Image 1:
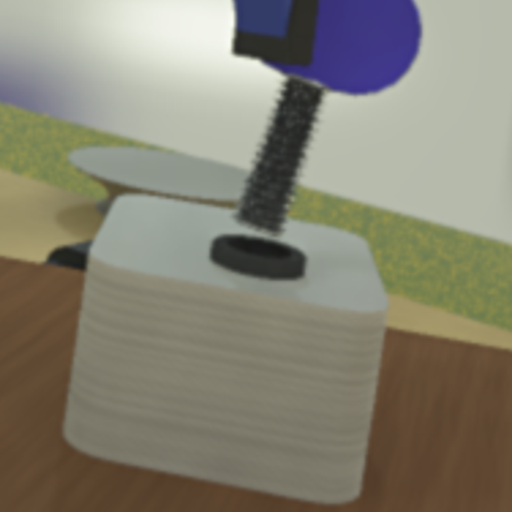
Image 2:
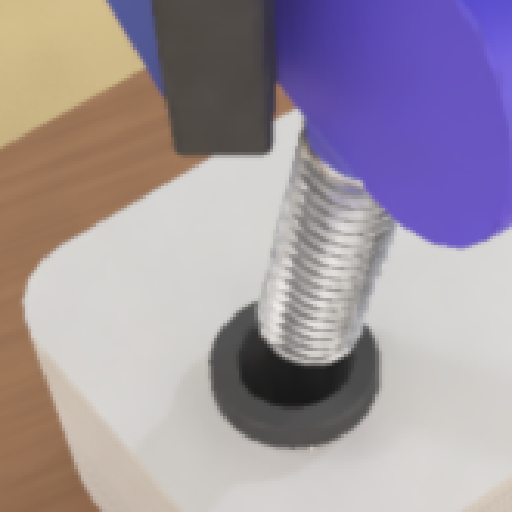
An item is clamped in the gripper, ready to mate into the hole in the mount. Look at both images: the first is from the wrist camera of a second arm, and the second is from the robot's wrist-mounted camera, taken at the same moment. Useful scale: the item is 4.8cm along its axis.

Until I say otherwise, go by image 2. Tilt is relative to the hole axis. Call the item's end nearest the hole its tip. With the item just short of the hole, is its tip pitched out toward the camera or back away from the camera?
Back away from the camera
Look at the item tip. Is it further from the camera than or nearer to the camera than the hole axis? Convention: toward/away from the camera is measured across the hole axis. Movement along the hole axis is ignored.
further
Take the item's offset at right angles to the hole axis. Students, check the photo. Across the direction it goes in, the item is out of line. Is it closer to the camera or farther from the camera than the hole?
Farther
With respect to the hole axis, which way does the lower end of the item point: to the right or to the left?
left
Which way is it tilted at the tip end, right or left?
left
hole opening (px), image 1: (259, 247)
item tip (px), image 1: (256, 227)
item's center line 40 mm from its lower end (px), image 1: (332, 7)
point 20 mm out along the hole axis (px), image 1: (277, 131)
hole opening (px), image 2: (294, 358)
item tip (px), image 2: (308, 321)
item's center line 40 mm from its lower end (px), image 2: (401, 9)
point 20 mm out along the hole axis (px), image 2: (282, 215)
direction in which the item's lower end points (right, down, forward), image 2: [-0.20, 0.39, 0.90]
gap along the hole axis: 2.7 mm
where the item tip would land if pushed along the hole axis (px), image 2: (309, 338)
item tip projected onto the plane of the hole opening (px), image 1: (254, 242)
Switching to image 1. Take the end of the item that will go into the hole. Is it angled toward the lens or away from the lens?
Toward the lens
